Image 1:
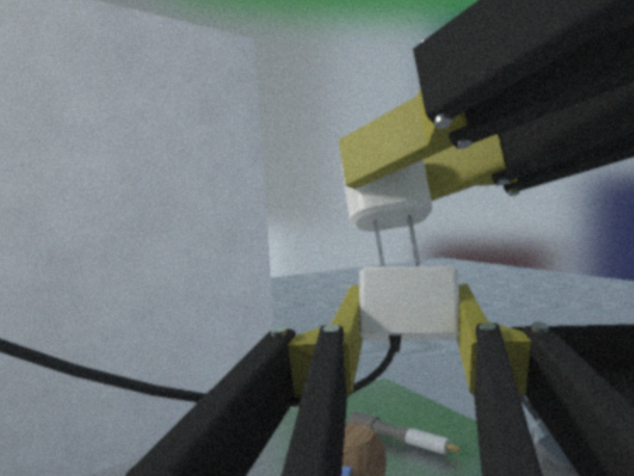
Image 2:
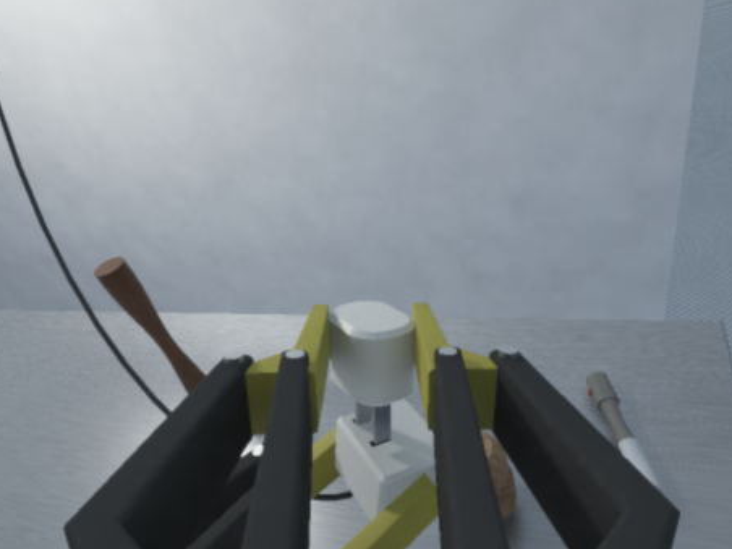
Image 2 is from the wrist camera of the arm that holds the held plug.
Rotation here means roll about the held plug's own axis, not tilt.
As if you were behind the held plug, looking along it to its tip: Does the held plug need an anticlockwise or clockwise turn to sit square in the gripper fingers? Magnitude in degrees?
clockwise, 30°
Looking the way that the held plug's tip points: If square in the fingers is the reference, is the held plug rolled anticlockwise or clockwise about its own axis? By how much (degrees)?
anticlockwise, 30°
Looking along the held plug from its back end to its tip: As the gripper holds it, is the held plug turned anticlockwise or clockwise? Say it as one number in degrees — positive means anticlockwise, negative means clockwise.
30
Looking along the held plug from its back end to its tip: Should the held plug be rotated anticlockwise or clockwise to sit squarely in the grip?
clockwise
